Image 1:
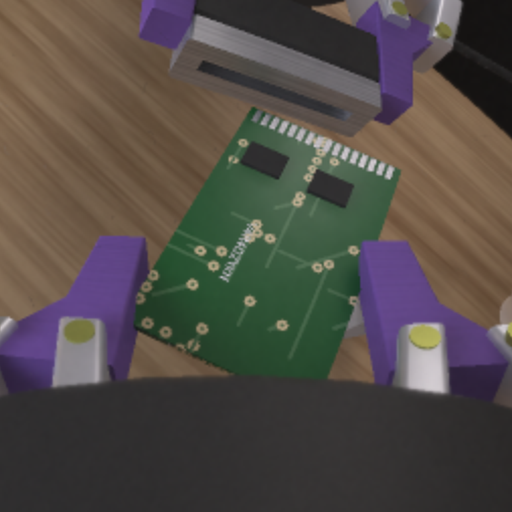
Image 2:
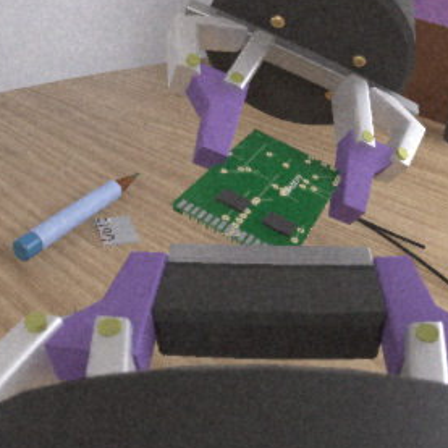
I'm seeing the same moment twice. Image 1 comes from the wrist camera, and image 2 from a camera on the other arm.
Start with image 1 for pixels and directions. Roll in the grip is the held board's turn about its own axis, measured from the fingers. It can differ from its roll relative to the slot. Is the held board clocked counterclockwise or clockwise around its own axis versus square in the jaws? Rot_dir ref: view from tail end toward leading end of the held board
Clockwise
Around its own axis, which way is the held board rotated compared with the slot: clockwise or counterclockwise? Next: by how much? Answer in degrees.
18° counterclockwise
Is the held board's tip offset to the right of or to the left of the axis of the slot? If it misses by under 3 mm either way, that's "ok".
Right
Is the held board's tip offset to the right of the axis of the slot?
Yes
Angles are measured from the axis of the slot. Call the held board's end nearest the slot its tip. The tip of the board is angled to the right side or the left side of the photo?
It is angled to the right side.
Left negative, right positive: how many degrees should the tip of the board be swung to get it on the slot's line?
-18°
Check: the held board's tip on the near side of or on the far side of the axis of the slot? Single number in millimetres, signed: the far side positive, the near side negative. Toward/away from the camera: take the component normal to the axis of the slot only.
3
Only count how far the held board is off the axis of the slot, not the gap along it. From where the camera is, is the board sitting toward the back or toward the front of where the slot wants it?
back
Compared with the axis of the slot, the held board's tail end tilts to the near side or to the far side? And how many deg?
11° to the near side
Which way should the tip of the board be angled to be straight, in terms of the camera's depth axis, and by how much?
Toward the camera, 11°
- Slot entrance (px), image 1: (277, 92)
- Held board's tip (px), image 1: (326, 139)
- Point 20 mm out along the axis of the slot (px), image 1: (273, 171)
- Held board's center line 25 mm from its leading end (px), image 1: (284, 228)
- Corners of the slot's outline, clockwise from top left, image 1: (202, 60), (353, 113), (344, 121), (196, 70)
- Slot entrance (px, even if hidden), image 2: (269, 268)
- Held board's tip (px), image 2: (227, 237)
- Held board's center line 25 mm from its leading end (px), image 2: (265, 191)
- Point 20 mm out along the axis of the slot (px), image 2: (270, 223)
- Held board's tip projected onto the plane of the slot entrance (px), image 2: (223, 261)
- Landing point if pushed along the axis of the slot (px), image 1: (326, 102)
